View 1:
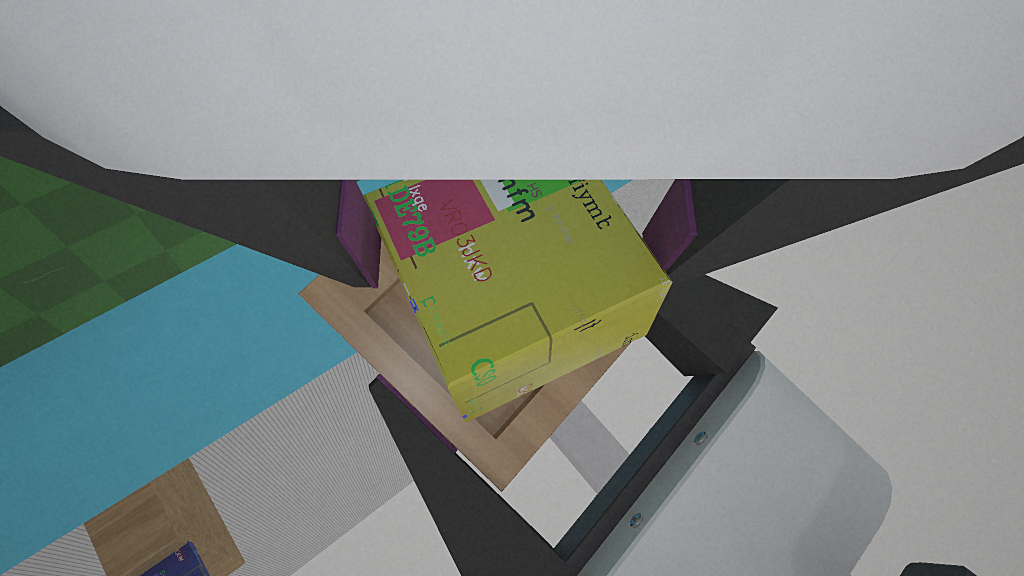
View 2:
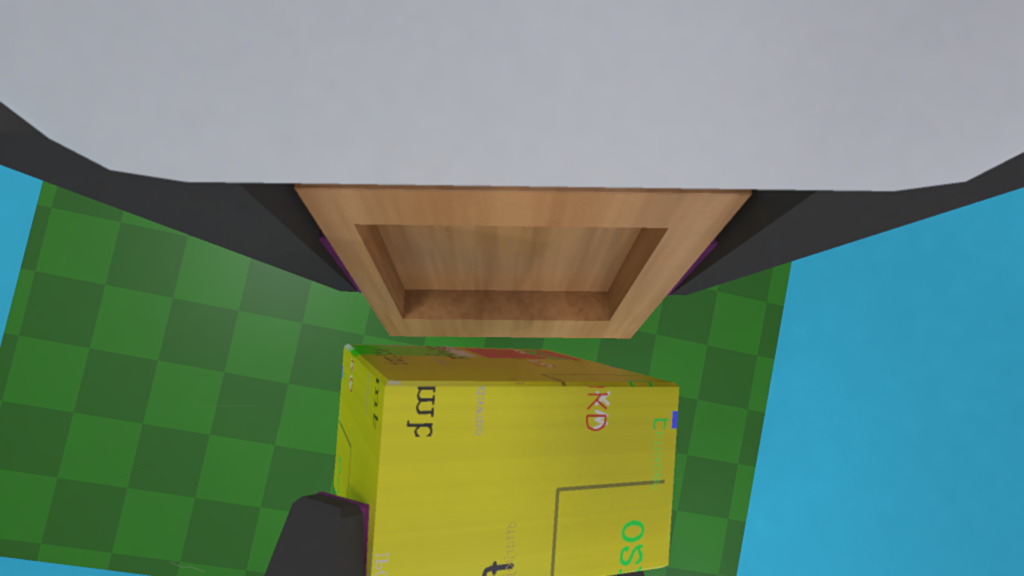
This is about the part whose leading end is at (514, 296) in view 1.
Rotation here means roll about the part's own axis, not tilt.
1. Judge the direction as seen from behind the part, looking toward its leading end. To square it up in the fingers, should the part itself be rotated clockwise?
Yes

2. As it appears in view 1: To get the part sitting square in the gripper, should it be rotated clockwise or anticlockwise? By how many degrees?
Clockwise, 25°

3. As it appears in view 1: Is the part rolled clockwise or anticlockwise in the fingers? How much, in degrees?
Anticlockwise, 25°

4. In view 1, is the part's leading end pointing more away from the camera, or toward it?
Away
